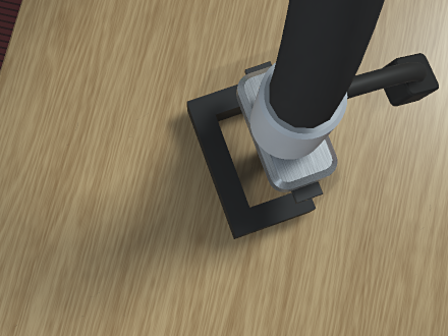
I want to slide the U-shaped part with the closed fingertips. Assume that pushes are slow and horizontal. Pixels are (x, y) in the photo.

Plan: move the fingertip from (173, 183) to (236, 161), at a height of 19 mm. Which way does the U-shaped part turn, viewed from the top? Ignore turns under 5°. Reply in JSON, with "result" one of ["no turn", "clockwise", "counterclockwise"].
{"result": "no turn"}
